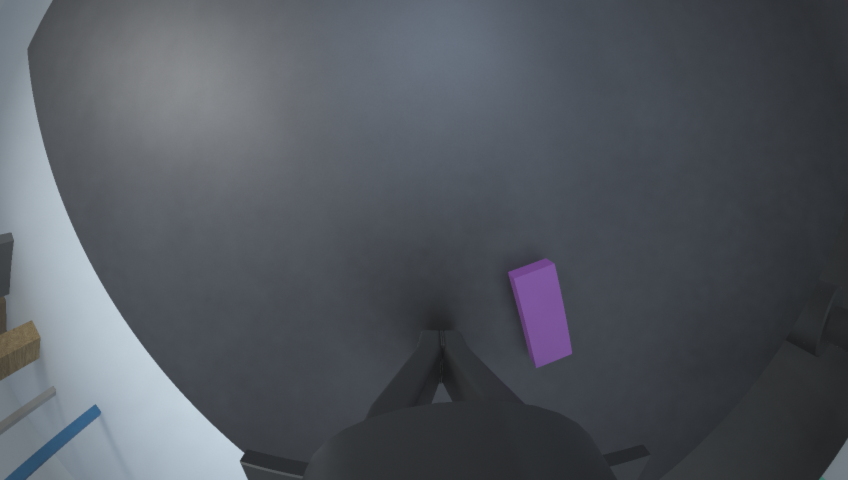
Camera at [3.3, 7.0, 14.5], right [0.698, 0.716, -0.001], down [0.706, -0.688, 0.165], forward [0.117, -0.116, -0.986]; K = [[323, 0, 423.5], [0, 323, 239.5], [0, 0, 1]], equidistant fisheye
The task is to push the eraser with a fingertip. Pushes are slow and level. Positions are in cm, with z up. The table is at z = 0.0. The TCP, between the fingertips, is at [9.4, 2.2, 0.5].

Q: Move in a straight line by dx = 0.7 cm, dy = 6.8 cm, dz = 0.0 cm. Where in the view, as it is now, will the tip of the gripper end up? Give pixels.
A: [554, 262]

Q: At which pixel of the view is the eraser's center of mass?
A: [542, 314]

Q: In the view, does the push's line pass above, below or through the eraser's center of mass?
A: Above it

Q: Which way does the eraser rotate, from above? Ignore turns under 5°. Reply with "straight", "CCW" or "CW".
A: CW

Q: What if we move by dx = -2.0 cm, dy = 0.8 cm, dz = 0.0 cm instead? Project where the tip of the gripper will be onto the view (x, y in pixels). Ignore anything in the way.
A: [423, 312]

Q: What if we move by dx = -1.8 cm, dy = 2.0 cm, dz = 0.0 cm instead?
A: [445, 298]

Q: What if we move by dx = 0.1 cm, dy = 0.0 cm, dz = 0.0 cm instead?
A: [442, 351]
